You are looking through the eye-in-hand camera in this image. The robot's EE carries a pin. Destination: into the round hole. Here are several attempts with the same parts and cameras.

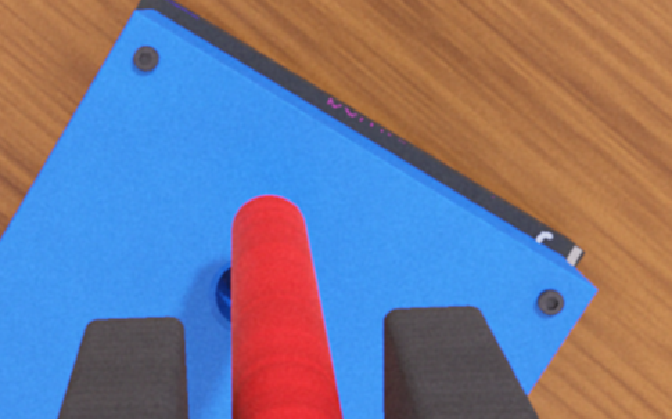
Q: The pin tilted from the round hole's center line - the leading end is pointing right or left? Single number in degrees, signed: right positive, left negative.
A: -3

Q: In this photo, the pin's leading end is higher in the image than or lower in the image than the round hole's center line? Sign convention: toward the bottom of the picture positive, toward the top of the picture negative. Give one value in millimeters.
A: -14

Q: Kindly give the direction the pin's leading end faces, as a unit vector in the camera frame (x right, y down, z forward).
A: [0.00, -0.23, 0.97]

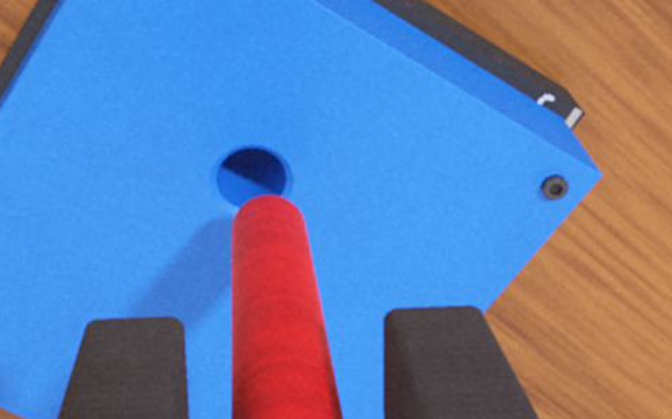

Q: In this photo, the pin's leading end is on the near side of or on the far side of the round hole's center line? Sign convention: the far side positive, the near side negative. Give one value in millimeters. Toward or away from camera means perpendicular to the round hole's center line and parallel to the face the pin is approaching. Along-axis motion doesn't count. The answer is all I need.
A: 1

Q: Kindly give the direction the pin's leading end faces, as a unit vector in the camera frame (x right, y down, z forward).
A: [0.00, -0.23, 0.97]

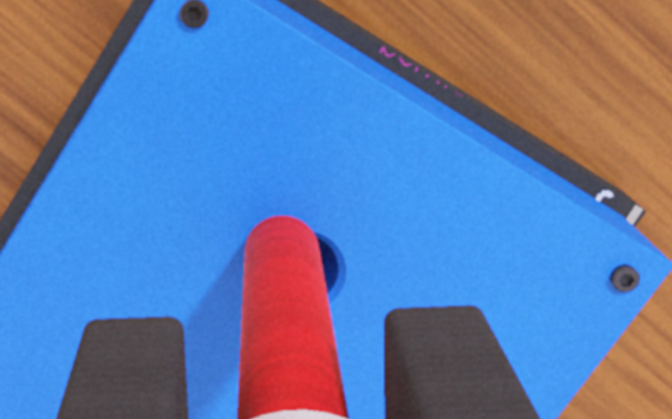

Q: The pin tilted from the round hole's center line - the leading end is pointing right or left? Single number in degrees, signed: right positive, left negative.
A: 1

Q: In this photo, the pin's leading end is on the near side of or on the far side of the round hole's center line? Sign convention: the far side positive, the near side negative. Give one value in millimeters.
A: -4

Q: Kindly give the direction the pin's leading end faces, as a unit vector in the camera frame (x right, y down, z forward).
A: [0.02, -0.17, 0.98]

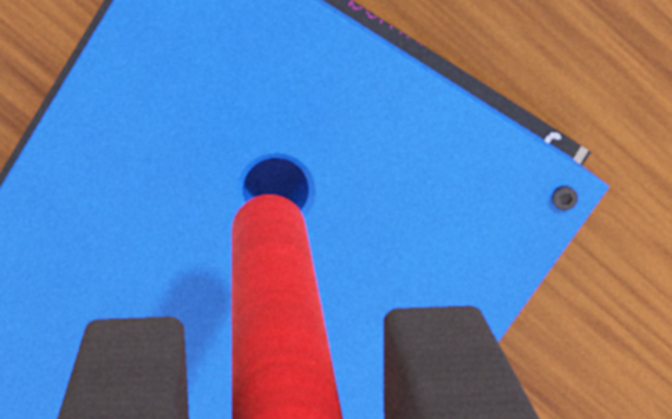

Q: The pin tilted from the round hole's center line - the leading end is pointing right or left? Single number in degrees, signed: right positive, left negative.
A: 0

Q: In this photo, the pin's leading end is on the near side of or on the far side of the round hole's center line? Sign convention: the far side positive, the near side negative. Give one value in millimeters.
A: 0

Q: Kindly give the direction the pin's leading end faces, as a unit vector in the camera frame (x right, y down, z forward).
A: [0.00, -0.23, 0.97]

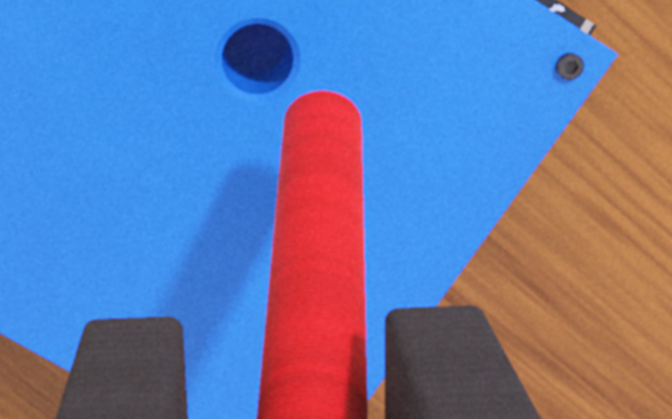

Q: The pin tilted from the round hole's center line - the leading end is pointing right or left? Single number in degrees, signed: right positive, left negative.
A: 5

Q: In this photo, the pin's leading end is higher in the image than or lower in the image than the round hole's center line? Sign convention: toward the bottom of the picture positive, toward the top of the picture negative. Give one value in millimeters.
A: 6

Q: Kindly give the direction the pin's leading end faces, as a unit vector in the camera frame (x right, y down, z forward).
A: [0.09, -0.54, 0.84]

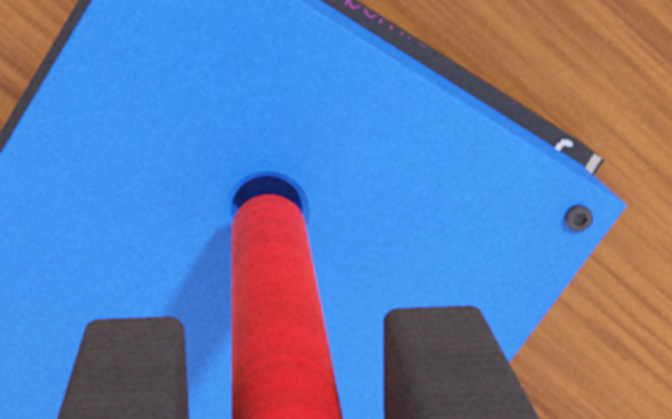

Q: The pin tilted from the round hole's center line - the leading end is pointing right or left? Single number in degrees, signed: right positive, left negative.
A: 0

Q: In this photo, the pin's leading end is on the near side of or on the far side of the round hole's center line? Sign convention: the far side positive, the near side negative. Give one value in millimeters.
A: 0

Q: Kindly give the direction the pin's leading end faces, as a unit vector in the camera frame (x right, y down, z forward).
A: [0.00, -0.23, 0.97]

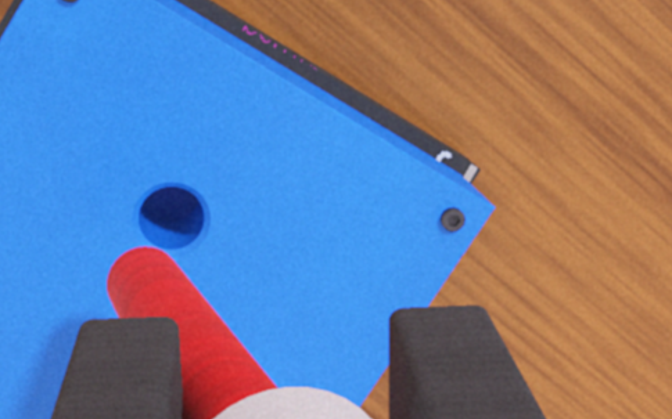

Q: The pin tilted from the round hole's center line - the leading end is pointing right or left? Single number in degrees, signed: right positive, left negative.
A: -10

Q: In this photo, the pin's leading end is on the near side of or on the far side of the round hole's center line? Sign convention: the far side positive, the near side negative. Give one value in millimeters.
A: 2

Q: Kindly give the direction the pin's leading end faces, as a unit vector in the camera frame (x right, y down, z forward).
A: [-0.25, -0.09, 0.96]

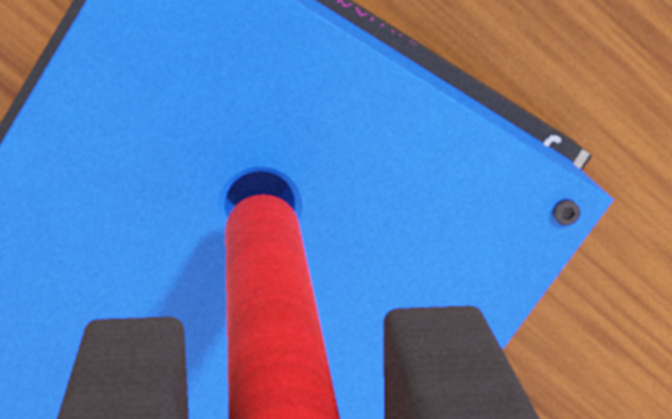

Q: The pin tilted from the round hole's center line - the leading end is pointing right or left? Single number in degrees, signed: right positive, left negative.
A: 0

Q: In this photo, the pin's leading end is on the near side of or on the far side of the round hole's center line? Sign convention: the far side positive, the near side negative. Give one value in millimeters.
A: 0

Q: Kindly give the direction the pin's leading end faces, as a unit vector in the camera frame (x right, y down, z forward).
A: [-0.02, -0.23, 0.97]
